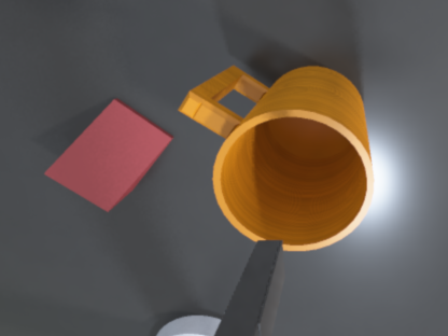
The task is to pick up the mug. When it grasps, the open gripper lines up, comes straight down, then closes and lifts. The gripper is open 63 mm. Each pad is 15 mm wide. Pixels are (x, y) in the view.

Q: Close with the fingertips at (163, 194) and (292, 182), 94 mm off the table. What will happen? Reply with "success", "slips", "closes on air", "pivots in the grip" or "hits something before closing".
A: success
